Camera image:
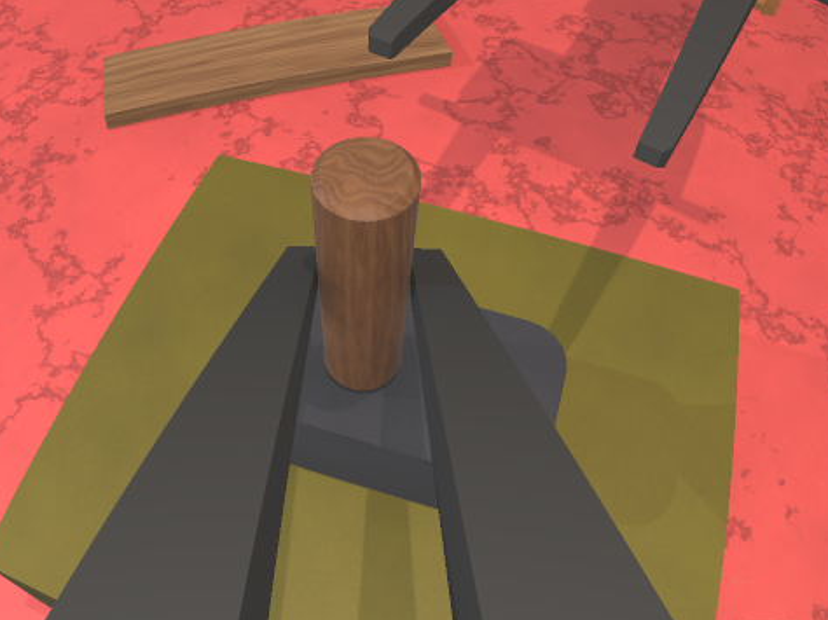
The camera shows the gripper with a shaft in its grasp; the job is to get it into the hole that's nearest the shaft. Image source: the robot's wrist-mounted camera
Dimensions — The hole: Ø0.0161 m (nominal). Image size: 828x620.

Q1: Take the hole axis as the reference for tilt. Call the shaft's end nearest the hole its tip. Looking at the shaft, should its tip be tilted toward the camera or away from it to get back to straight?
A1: toward

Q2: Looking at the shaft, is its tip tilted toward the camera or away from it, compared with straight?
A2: away

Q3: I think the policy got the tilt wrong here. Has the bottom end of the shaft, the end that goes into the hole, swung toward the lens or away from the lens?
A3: away
